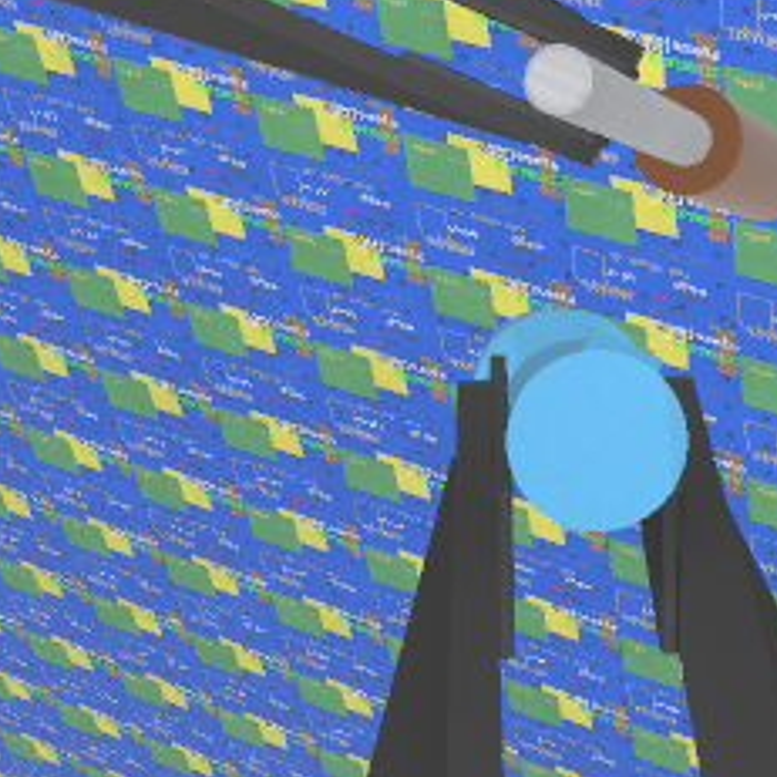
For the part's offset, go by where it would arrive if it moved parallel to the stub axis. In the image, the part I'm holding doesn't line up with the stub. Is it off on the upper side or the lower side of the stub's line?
lower
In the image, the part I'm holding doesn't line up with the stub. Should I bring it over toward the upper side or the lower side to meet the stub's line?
upper
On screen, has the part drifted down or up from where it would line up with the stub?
Down
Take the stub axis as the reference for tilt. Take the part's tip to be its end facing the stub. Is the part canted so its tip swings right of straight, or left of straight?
Left
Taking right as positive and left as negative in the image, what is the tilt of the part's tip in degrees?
-16°
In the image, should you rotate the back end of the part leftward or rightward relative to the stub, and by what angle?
Leftward, 16°
